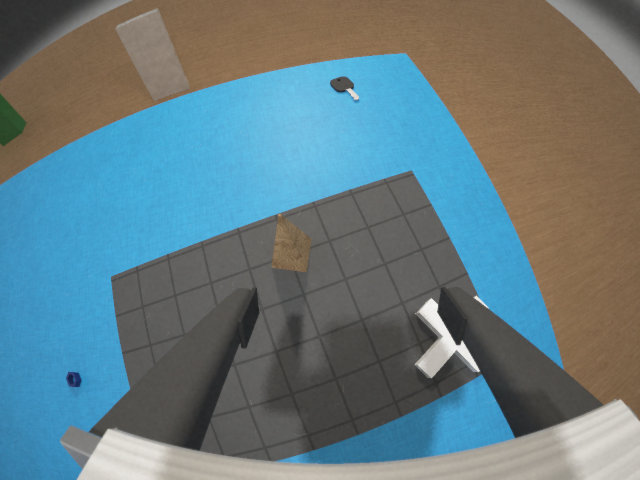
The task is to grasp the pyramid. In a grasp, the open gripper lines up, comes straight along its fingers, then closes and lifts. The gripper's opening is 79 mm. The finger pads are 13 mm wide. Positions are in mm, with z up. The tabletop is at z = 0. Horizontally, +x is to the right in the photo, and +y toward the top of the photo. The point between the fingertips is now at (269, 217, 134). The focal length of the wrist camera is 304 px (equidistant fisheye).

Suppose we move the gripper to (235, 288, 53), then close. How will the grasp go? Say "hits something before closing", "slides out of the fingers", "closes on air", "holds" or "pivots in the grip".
holds

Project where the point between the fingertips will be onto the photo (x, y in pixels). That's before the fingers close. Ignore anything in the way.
(294, 228)

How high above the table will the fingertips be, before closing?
53 mm

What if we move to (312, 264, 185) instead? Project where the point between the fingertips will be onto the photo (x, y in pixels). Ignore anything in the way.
(471, 138)

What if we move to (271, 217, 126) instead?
(352, 305)

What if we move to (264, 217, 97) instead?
(335, 314)

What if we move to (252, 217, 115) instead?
(312, 309)

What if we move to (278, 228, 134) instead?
(369, 274)

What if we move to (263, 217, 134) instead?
(336, 301)

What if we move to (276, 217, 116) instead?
(360, 308)

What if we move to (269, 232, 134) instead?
(349, 266)
